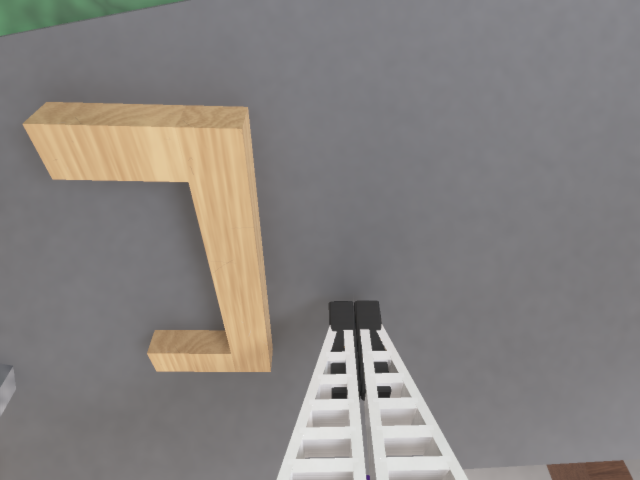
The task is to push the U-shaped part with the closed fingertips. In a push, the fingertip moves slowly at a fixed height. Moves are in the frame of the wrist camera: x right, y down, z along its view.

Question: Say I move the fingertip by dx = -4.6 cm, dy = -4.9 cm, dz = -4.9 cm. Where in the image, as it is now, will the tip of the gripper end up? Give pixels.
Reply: [179, 135]

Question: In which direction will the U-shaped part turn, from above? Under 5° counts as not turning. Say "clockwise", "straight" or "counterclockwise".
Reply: counterclockwise

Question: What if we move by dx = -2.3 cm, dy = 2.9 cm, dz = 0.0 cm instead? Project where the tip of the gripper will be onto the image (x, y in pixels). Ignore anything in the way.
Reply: [290, 384]
